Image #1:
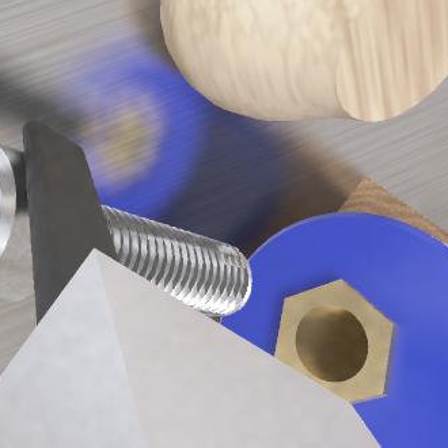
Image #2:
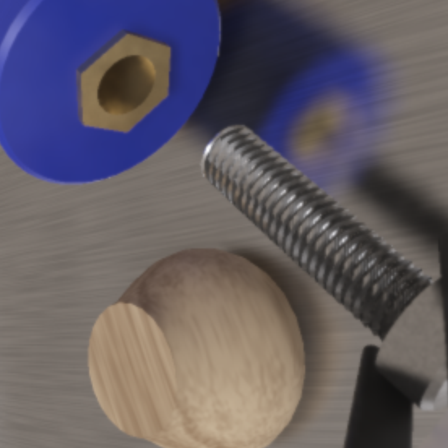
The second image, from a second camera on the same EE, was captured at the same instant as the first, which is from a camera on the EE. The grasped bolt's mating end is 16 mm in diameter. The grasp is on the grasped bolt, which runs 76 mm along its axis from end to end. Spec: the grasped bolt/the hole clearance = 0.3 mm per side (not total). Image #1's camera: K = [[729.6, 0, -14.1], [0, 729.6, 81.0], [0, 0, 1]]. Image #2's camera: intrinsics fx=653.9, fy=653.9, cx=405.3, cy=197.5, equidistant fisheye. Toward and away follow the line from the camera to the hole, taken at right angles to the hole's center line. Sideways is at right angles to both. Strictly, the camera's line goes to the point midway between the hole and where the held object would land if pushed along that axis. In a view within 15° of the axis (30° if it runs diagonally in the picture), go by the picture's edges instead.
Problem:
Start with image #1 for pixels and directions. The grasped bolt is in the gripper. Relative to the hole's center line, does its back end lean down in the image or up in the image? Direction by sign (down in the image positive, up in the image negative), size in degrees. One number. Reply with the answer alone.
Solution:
3

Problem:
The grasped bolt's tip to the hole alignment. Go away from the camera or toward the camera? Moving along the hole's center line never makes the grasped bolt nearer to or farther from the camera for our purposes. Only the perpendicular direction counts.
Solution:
toward

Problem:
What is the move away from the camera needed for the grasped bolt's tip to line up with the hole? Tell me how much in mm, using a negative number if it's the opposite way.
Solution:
-11.4

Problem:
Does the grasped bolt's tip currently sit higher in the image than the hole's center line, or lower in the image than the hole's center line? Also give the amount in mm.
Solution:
higher, 5.5 mm

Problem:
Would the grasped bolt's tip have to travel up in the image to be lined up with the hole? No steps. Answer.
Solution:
no

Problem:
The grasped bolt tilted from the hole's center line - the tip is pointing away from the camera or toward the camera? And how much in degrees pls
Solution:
away, 2°

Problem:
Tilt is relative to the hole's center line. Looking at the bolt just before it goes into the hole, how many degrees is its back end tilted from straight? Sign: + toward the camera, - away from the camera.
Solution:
+2°

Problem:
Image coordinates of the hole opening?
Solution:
(330, 342)

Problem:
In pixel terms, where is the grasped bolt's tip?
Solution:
(221, 280)

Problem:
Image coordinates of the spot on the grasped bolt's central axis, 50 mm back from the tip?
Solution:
(65, 239)

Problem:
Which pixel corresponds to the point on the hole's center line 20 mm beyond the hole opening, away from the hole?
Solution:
(283, 328)

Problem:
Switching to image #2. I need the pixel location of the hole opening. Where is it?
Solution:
(126, 85)

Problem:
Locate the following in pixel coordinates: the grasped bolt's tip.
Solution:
(226, 152)

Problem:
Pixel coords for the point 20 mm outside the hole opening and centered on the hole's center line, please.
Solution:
(168, 126)

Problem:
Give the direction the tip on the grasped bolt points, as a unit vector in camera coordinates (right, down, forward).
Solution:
[-0.72, -0.54, 0.43]

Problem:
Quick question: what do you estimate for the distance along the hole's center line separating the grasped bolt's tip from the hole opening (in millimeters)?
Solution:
28.8 mm

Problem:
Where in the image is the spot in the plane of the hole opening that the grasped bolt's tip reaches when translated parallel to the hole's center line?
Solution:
(163, 93)

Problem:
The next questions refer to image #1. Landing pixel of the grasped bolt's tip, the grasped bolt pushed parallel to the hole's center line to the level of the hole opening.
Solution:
(289, 304)
